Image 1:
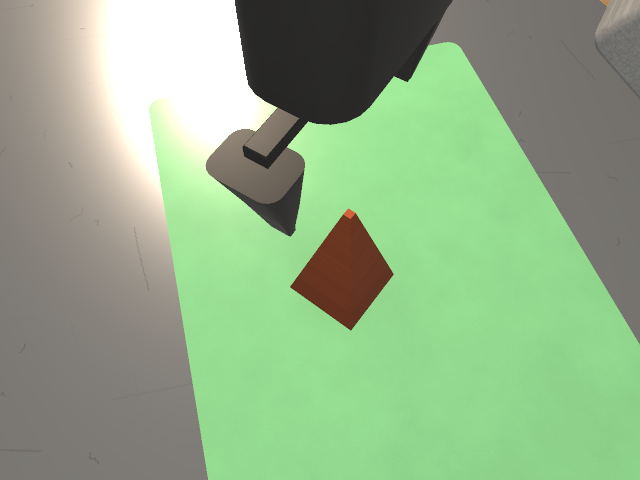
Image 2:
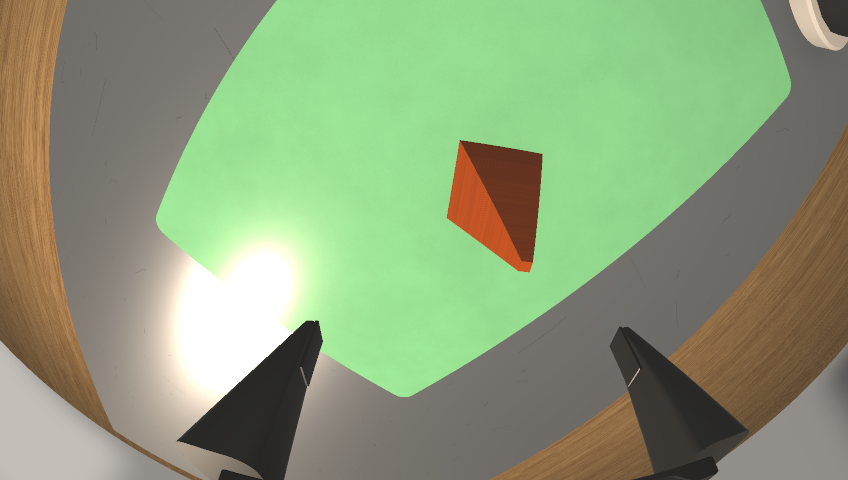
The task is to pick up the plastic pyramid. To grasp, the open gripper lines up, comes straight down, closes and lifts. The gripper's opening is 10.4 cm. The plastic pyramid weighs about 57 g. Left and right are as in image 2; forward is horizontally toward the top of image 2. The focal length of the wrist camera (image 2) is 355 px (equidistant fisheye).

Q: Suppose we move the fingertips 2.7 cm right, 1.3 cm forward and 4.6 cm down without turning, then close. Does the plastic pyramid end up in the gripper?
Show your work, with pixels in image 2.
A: Open fingertips: (407, 231) and (632, 242)
Their height above the table: 5.6 cm
Way in: clear.
The fingers overlap it by 2.2 cm from their tips.
Width at the pads: 1.6 cm
Once gripped, the pads press on it about 15° from head-on.
Weight: about 57 g
Center of mass: (500, 202), 0.0 cm horizontally from the middle of where it's gripped
The pads can hold that.
Answer: Yes.
